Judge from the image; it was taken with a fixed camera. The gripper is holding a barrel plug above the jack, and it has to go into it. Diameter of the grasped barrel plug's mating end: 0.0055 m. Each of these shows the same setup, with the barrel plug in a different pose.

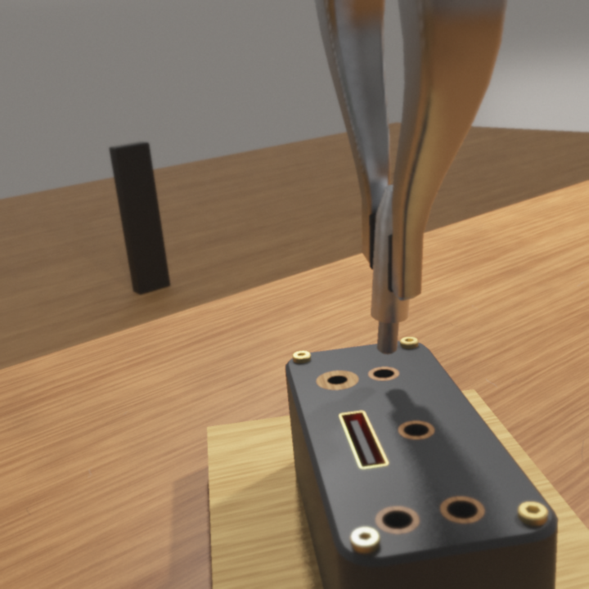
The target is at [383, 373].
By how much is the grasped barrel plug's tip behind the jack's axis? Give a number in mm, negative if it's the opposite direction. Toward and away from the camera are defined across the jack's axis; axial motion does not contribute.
-3
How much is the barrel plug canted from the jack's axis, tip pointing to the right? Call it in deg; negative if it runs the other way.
-6
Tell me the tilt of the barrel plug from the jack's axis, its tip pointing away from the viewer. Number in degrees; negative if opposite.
5

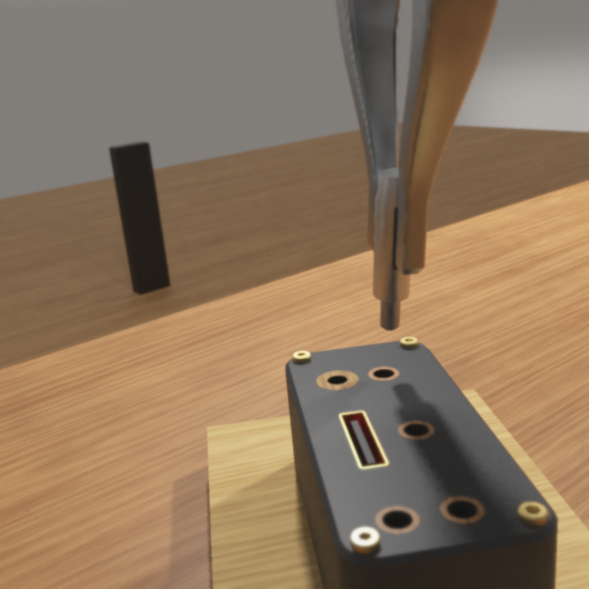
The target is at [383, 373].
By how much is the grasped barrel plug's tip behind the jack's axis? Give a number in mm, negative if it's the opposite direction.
4
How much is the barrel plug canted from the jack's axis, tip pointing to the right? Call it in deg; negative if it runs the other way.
-4
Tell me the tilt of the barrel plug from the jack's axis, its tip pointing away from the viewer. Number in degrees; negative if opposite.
11
